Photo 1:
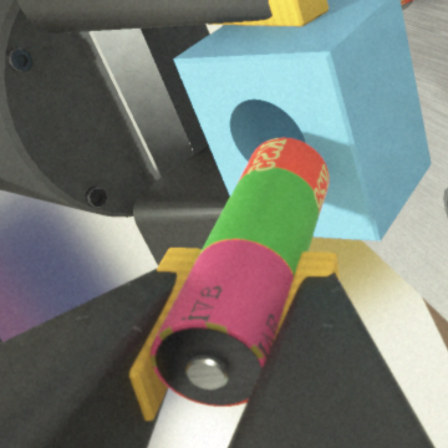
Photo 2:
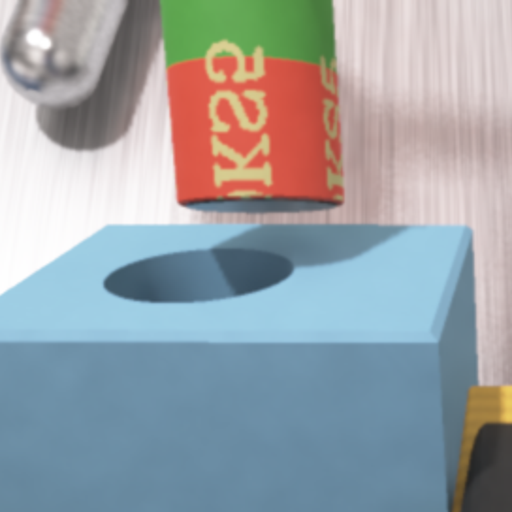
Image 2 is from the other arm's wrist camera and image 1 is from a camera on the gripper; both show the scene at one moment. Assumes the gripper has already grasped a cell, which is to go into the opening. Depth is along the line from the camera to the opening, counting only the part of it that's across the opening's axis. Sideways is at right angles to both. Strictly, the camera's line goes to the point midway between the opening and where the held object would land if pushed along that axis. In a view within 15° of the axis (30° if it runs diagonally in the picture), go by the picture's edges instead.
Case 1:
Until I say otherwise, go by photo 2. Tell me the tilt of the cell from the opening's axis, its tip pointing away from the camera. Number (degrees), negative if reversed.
-18

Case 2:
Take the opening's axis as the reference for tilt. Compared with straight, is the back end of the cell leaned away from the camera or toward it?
Away from the camera

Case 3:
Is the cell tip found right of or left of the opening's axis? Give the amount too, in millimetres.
right, 6 mm

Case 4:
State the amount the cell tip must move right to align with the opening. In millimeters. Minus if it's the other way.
-6

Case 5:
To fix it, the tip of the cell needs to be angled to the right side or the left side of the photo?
It needs to be angled to the right side.

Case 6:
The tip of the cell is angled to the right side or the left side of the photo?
It is angled to the left side.

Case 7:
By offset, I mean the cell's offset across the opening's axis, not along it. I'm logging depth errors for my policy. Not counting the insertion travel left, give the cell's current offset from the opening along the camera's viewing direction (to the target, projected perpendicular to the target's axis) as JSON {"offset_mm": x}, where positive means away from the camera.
{"offset_mm": 4}

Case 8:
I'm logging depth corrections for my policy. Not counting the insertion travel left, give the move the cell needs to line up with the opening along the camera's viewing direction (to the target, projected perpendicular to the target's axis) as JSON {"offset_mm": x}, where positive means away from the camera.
{"offset_mm": -4}
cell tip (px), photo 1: (289, 174)
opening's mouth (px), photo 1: (268, 139)
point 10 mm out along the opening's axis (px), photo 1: (239, 167)
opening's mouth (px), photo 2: (200, 273)
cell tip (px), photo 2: (262, 207)
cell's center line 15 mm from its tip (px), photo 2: (250, 29)
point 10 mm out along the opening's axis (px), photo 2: (181, 154)
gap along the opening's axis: 4 mm
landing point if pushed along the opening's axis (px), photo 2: (269, 255)
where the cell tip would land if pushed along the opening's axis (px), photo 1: (301, 161)

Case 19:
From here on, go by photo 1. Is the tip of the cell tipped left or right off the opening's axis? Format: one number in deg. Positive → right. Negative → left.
-9
